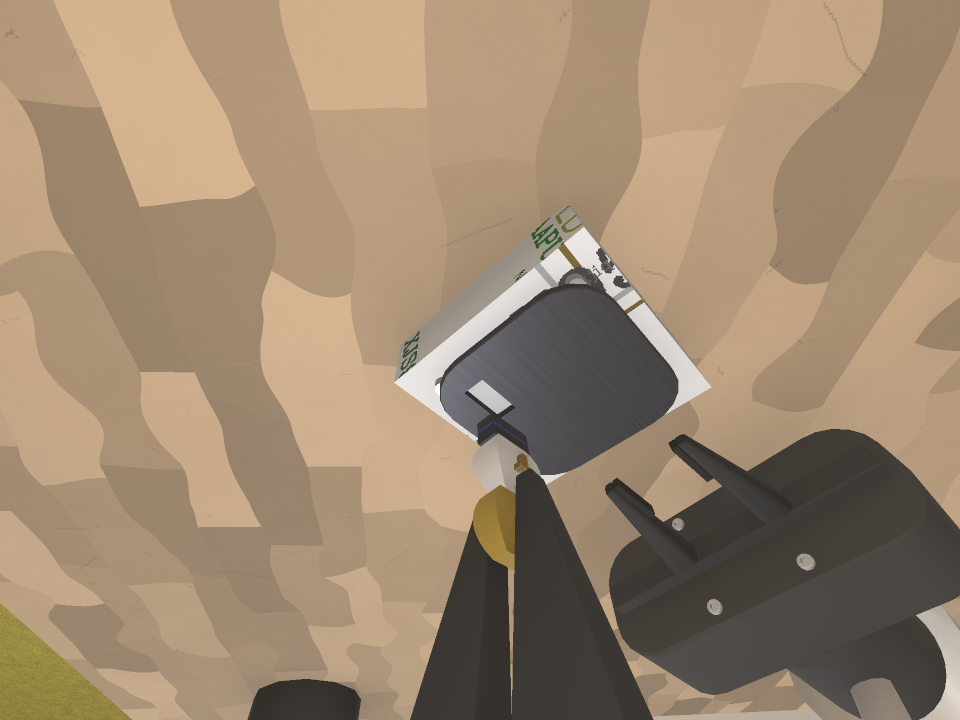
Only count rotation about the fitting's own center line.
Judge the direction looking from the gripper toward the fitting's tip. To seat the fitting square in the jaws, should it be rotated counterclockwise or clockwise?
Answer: clockwise
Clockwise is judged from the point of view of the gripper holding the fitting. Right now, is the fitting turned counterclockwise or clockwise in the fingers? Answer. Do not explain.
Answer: counterclockwise
